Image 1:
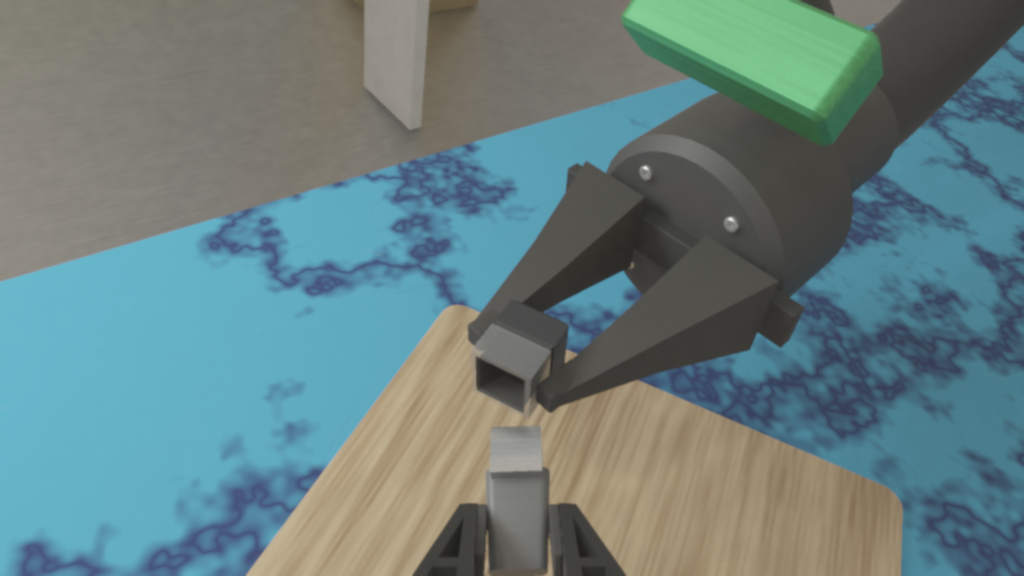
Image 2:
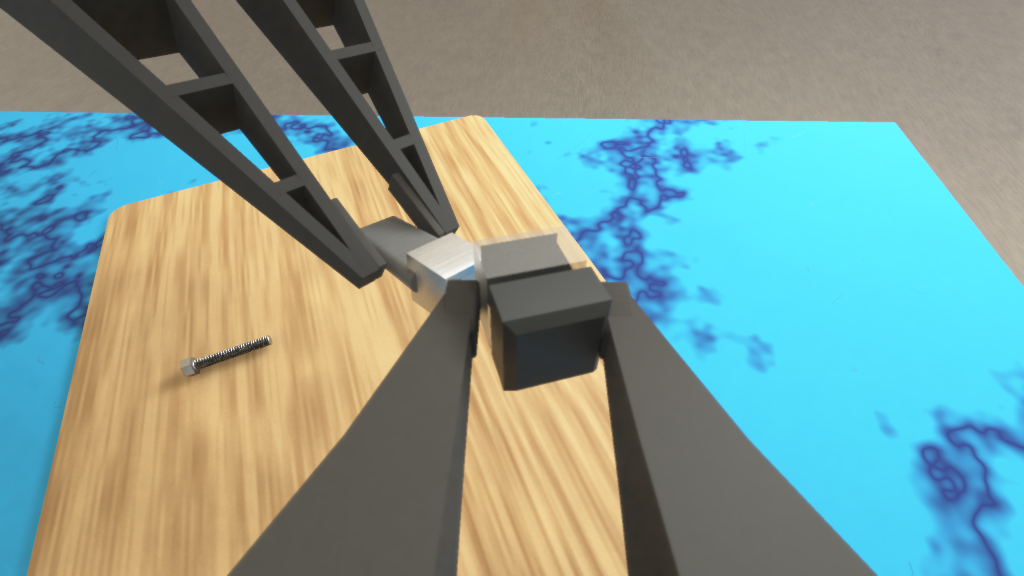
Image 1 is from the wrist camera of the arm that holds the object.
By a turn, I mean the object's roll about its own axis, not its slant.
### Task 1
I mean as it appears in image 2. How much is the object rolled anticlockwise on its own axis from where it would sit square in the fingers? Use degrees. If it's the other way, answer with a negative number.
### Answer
-4
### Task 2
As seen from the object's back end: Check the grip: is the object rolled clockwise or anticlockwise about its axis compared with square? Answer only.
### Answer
Anticlockwise
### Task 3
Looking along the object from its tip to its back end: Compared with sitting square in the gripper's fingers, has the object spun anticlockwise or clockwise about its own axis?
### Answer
Clockwise
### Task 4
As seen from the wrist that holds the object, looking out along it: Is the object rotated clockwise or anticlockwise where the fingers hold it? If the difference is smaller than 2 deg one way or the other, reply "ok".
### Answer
Anticlockwise
